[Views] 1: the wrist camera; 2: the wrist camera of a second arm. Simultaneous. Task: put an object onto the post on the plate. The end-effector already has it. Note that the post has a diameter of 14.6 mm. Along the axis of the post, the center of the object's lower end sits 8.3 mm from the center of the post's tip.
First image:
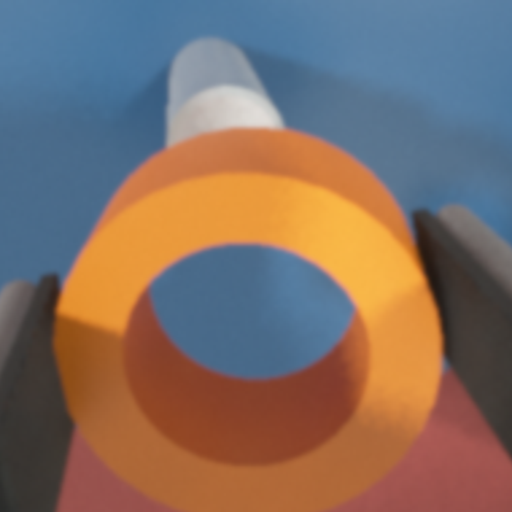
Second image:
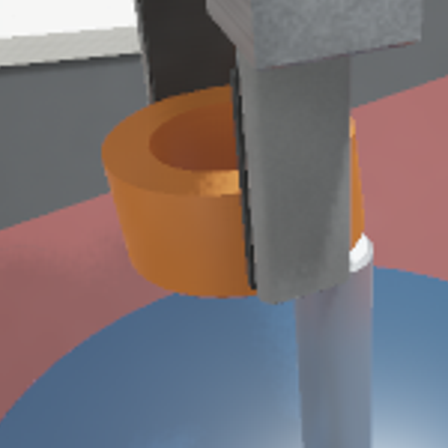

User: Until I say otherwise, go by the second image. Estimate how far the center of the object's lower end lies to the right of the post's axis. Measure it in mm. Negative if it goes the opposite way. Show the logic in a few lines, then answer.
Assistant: Leading end at (249, 231), post at (332, 245)
Gap along the axis ≈ 8.3 mm
Pushed straight on, it lands at (253, 269)
Its miss has a component of 80.4 px to the left
Scale that way ≈ 5.81 px/mm
Offset = 80.4 / 5.81 = 13.8 mm
Answer: -13.8

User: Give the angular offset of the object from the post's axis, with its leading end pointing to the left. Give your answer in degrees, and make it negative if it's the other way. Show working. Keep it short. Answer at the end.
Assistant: Leading end at (249, 231)
10 mm back along its center line: (239, 179)
If it were straight, that would be at (245, 182)
The difference has a component of 5.4 px to the left
At about 6.44 px/mm, that's 5.4 / 6.44 = 0.8 mm
Its tail end leans asin(0.8 / 10) = 5° that way, so its leading end points to the right
Answer: -5

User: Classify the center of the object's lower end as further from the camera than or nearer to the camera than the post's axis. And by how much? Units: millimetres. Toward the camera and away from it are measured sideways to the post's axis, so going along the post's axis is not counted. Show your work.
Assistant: The second image: leading end at (249, 231), post at (332, 245)
The first image: leading end at (253, 284), post at (227, 147)
Let g be the gap along the axis, d the offset away from the second image's camera, and s the offset to the right in the second image
s ≈ -13.8 mm
In the second image it looks 2.6 mm out along the axis: 0.78 g + 0.62 d + 0.03 s = 2.6
In the first image it looks -0.8 mm across the axis (right is positive): -0.91 d + 0.42 s = -0.8
Solving: g = 8.2 mm, d = -5.5 mm
Answer: 5.5 mm nearer

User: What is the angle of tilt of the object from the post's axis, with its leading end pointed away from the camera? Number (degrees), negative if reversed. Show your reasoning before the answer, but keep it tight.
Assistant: If it were straight, the object would be seen about 53° from end-on
It's seen about 59° from end-on
Its tail end leans 59 - 53 = 6° further from the camera, so its leading end points nearer to the camera
Answer: -6

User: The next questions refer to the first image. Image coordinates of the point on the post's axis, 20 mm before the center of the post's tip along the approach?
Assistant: (237, 188)

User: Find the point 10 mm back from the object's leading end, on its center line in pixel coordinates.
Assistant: (249, 322)

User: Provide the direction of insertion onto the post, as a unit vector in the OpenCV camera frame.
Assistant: [-0.07, -0.22, 0.97]

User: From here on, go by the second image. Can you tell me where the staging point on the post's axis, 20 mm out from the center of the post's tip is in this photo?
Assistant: (329, 152)

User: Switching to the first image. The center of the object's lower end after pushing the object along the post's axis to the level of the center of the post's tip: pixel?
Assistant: (248, 261)
